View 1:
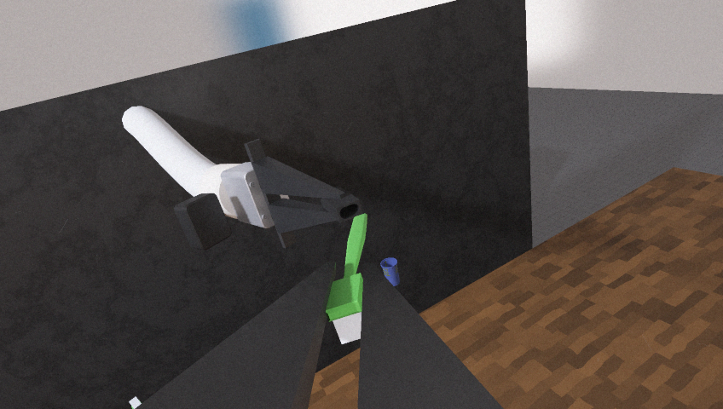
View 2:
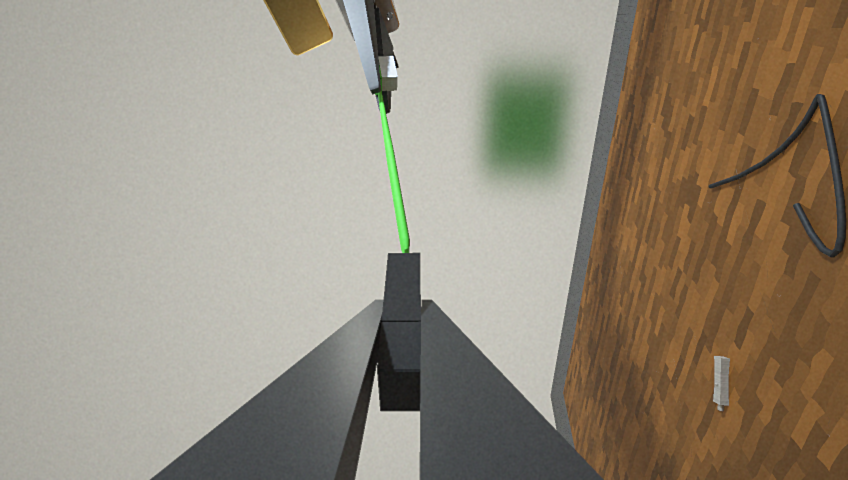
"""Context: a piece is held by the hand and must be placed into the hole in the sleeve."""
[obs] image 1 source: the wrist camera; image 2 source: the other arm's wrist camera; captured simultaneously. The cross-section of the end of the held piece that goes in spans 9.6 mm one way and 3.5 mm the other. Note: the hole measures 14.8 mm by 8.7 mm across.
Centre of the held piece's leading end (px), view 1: [360, 216]
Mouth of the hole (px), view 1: [349, 211]
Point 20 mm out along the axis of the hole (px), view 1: [358, 218]
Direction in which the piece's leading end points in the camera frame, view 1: [0.04, -0.19, 0.98]
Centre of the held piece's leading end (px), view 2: [406, 252]
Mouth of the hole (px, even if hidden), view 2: [404, 271]
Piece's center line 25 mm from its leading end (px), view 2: [399, 207]
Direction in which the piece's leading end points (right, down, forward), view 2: [0.16, 0.79, -0.59]
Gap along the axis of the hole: 16 mm
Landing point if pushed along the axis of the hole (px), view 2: [405, 277]
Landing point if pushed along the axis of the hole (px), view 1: [353, 210]

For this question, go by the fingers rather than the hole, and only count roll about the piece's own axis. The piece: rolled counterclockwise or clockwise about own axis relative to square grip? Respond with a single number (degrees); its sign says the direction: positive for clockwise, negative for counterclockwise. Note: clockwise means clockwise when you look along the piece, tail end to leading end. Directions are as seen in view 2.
-21

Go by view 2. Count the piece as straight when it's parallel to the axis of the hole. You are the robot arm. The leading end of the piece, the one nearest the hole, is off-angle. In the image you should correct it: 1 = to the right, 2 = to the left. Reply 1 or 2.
2

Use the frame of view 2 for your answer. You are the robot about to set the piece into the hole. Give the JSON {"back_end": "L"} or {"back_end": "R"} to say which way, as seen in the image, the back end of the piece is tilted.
{"back_end": "L"}

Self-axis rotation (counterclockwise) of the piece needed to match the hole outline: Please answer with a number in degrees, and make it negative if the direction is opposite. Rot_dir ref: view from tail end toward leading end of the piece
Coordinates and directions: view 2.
-2

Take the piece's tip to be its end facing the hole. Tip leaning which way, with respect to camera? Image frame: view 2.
Away from the camera.

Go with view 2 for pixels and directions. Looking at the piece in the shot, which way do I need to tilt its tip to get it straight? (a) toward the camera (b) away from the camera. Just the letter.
a

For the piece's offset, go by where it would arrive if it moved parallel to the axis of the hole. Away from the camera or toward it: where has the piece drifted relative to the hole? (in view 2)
Away from it

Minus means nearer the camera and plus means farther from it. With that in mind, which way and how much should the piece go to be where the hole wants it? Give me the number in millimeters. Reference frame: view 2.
-3 mm
